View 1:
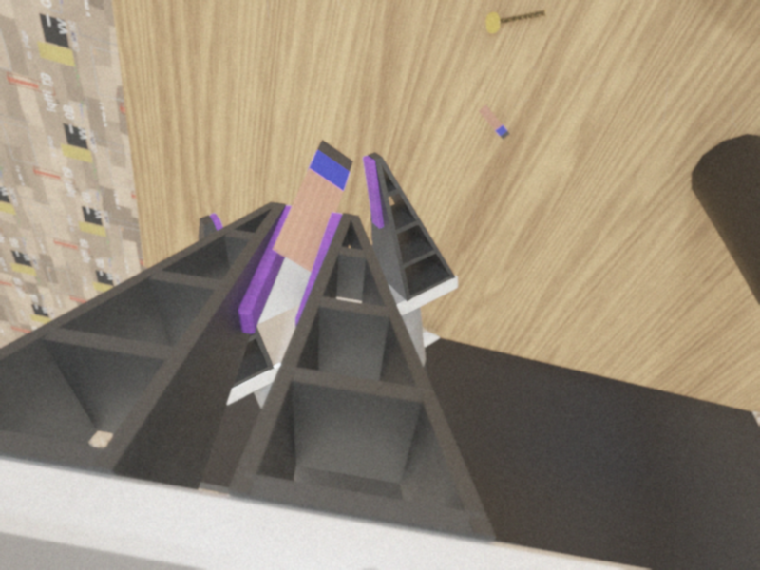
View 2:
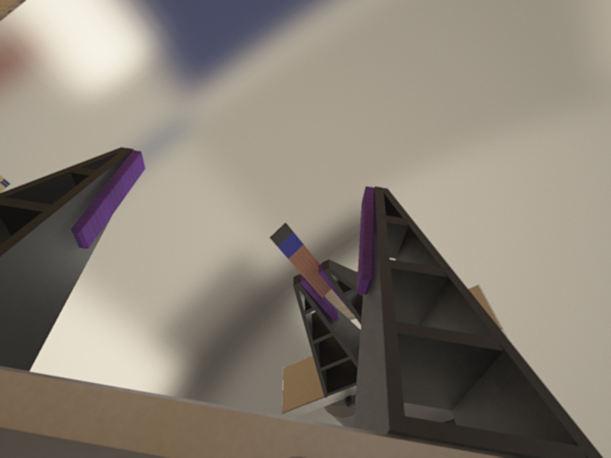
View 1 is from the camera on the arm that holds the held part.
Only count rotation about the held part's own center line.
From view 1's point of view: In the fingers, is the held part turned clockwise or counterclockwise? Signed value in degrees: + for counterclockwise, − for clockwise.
-31
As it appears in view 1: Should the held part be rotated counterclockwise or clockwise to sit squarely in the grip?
counterclockwise
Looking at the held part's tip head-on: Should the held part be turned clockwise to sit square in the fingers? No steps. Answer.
yes
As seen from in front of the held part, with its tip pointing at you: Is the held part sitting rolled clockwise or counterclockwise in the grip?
counterclockwise
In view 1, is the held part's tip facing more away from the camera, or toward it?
away
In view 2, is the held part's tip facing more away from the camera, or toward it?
toward
